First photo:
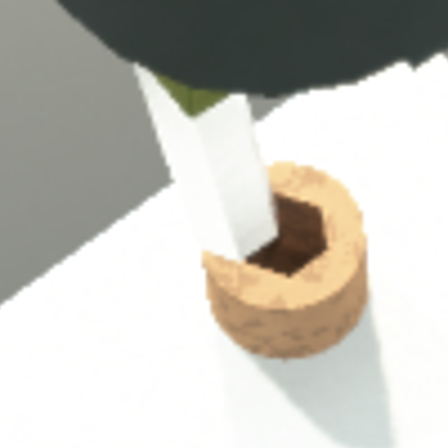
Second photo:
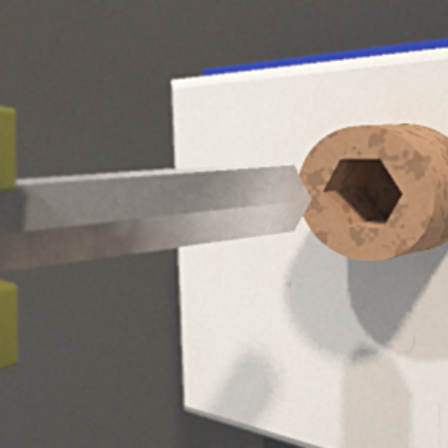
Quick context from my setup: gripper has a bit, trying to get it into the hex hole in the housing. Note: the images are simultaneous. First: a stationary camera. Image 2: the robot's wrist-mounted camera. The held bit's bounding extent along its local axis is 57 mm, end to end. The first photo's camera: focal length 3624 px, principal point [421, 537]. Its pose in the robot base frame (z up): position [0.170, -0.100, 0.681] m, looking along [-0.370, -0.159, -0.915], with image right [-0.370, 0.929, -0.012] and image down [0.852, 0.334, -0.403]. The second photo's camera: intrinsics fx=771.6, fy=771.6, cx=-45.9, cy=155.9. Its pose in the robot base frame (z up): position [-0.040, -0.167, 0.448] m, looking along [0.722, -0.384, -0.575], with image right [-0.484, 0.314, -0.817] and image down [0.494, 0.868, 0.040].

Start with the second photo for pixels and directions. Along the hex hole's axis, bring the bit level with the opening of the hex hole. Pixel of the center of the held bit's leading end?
[319, 191]

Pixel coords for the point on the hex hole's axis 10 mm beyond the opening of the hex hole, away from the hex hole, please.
[318, 198]

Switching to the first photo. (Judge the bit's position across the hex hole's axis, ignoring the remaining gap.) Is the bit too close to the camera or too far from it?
Too close

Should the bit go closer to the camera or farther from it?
Farther

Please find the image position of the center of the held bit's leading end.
[235, 221]

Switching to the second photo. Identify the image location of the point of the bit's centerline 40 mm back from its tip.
[21, 222]

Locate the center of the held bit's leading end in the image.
[280, 196]

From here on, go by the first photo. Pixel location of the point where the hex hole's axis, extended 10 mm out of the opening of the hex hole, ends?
[278, 187]

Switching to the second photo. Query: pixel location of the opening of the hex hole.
[361, 193]

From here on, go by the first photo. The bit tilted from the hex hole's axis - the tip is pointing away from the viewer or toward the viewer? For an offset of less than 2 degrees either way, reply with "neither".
away

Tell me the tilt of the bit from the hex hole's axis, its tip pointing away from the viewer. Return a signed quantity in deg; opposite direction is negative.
+3

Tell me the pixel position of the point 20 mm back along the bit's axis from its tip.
[207, 133]

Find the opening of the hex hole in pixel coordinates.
[282, 234]

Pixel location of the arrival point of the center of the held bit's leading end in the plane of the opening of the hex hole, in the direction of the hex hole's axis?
[240, 264]

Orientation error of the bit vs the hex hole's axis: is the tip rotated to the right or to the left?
right

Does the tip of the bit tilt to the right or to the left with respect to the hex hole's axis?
right

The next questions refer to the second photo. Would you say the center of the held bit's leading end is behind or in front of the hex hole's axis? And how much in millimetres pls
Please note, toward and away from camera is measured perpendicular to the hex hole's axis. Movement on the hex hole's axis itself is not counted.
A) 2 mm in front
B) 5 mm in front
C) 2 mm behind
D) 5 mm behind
D

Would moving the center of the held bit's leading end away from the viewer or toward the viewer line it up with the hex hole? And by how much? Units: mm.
toward, 5 mm
